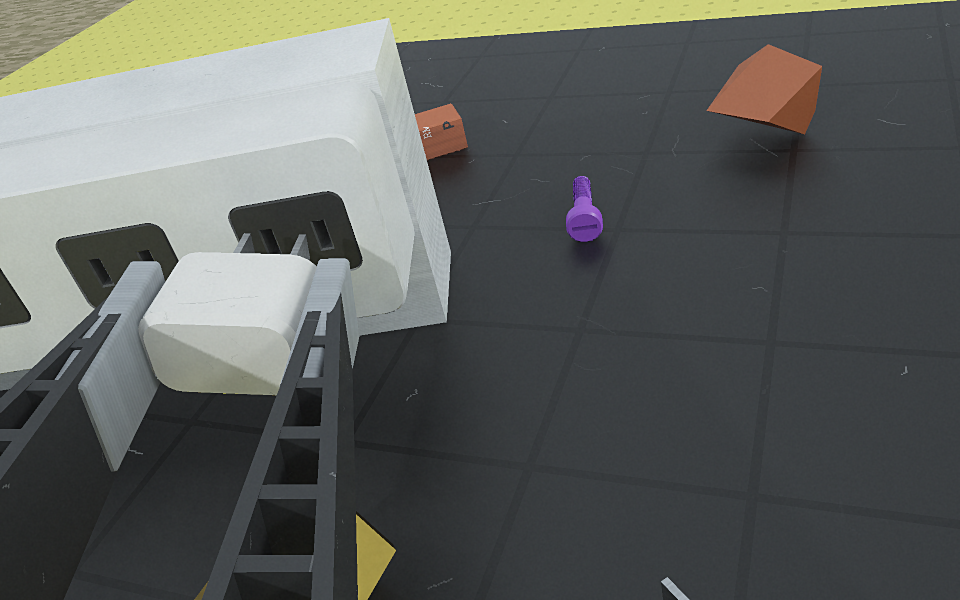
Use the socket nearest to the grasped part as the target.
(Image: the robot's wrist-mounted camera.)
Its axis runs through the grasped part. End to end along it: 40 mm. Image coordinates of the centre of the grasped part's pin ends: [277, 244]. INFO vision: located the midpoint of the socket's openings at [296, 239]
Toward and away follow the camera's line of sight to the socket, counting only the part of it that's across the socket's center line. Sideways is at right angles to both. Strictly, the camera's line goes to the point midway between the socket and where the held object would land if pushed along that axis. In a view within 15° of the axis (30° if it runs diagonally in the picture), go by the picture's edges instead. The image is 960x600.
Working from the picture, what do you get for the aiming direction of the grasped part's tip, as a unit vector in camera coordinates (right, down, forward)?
[0.09, -0.61, 0.79]
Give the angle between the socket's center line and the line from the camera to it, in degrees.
35
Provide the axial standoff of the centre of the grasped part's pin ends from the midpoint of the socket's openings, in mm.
6
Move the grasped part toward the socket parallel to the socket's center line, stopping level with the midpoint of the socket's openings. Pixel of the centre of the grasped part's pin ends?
[282, 230]
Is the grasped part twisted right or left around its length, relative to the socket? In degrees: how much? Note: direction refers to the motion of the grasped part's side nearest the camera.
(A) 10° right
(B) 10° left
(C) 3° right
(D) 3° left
A
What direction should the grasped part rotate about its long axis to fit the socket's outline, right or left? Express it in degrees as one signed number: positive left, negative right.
10
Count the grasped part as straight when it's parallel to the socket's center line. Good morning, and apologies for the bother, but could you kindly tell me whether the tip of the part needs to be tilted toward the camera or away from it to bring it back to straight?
Away
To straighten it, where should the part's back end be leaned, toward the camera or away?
It should be leaned toward the camera.
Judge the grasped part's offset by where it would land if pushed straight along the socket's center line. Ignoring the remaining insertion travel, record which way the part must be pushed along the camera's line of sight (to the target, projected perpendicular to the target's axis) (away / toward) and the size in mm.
Away, 1 mm
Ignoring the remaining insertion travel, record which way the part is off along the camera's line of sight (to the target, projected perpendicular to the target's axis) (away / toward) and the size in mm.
Toward, 1 mm
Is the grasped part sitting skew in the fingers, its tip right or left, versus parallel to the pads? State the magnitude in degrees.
4° right
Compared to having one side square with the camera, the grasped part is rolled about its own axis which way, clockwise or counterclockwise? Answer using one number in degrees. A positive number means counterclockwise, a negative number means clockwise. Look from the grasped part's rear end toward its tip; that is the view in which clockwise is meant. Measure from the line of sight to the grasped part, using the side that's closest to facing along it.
31
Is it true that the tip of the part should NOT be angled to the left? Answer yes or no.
no
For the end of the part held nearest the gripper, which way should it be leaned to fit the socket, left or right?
right
